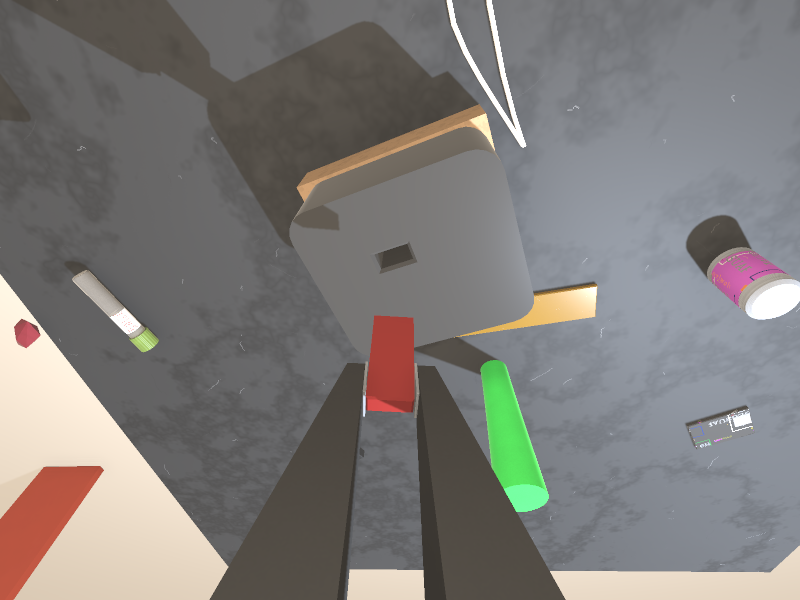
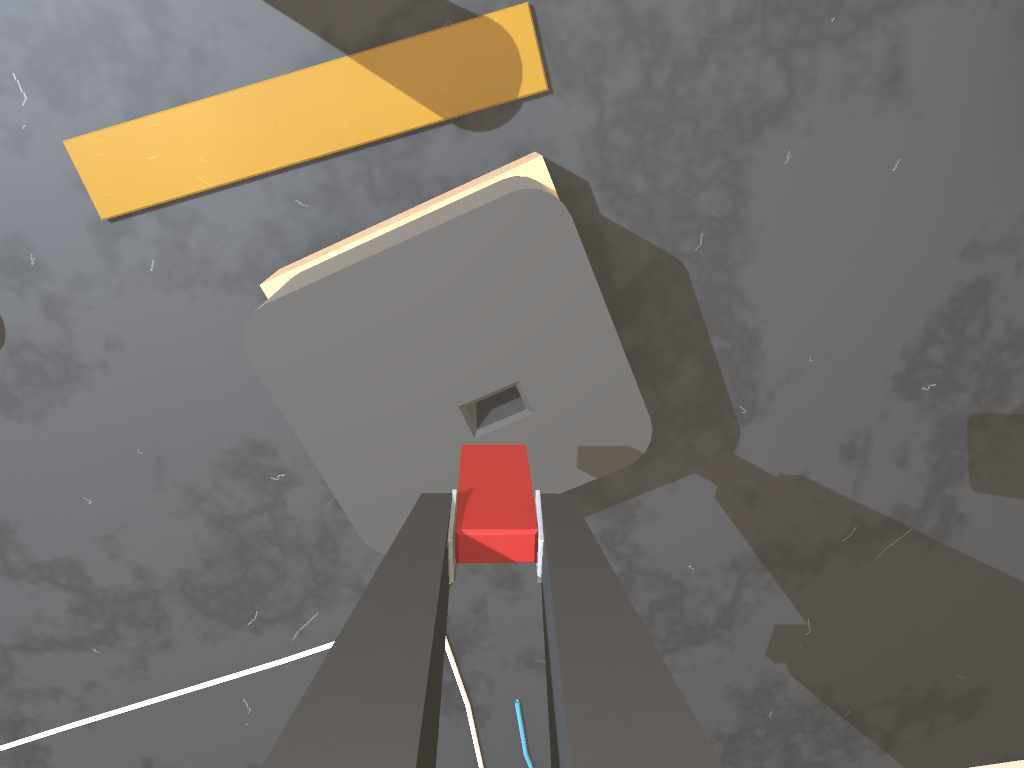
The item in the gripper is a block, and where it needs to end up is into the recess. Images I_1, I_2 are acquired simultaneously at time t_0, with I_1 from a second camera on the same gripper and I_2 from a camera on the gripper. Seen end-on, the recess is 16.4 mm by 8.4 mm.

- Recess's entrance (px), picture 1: [393, 258]
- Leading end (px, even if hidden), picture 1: [393, 322]
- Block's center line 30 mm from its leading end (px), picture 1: [390, 382]
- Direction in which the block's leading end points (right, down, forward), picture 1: [0.02, -0.62, 0.78]
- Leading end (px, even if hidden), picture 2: [493, 457]
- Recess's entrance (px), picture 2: [496, 410]
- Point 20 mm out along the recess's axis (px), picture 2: [499, 440]
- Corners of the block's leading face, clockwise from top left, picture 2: [464, 446], [522, 446], [522, 467], [464, 468]
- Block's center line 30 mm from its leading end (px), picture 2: [495, 522]
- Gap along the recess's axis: 40.2 mm
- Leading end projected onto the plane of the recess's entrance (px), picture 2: [488, 392]
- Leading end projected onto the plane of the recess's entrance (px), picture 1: [397, 269]
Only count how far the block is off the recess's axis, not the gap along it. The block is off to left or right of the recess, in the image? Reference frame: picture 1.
Right
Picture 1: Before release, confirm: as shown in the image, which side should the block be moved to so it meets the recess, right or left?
Left
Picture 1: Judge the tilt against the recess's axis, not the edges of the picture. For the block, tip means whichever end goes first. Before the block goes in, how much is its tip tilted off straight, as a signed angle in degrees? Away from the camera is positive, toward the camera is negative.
-3°
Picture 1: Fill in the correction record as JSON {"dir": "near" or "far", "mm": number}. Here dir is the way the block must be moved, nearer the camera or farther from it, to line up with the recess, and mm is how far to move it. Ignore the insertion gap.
{"dir": "near", "mm": 5.7}
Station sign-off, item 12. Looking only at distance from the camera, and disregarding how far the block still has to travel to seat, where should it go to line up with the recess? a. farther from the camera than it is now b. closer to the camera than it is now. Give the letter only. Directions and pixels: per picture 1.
b
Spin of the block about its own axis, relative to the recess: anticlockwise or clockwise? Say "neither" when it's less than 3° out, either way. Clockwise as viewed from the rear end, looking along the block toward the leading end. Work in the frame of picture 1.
Clockwise
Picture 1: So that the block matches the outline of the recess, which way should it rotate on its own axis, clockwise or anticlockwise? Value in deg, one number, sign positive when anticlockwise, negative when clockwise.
+25
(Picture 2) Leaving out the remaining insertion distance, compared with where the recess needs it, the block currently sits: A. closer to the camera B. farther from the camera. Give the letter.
A
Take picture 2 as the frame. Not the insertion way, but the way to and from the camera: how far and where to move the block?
5.9 mm farther from the camera
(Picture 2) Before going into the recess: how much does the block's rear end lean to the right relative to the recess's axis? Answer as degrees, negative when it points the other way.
-1
